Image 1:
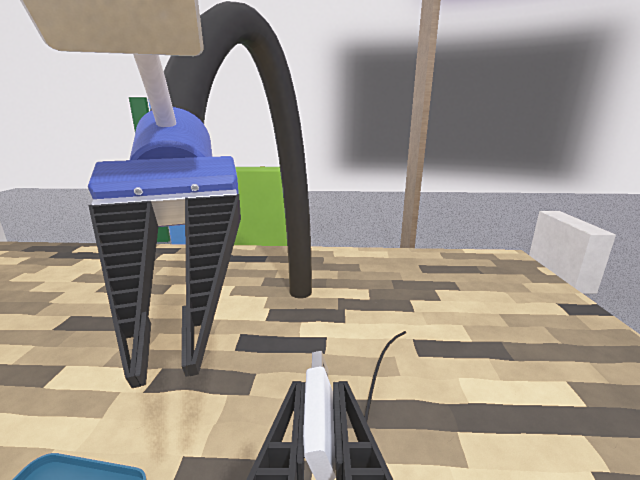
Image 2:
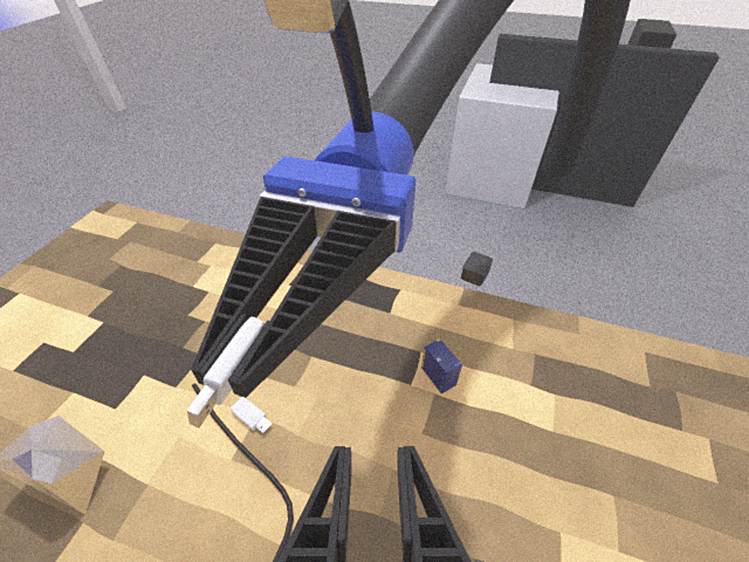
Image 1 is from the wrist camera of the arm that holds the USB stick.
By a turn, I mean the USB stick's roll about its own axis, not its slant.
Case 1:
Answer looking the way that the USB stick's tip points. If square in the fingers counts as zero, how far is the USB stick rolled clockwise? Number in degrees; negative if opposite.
-16
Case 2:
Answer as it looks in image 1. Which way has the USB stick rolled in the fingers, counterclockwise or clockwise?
counterclockwise
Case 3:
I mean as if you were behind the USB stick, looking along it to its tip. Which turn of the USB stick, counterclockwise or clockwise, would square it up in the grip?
clockwise
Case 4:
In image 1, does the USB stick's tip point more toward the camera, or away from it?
away
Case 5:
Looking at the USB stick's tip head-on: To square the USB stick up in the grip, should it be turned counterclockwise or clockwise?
counterclockwise
